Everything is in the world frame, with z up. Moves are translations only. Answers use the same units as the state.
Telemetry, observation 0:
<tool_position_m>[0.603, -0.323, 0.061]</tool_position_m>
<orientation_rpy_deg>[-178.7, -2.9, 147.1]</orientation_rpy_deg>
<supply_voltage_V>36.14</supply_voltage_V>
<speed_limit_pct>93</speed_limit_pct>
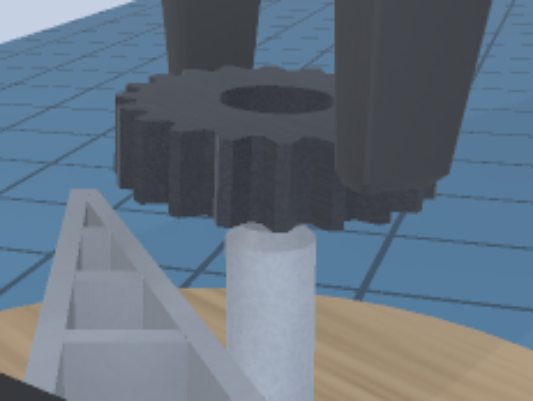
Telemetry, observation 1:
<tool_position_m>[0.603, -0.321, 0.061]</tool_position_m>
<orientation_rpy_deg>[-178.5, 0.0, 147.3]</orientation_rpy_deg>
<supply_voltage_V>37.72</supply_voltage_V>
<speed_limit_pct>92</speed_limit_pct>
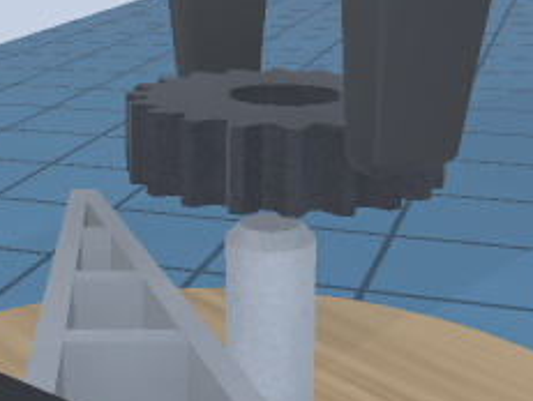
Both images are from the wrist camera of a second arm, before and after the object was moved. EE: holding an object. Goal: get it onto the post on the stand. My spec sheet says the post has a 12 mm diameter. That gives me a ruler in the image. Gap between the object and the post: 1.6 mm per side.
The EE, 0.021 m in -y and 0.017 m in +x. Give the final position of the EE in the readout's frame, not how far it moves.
[0.620, -0.342, 0.061]
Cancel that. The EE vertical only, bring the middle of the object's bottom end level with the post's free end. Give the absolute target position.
[0.603, -0.321, 0.054]
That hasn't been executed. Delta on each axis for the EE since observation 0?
[0.000, 0.002, 0.000]
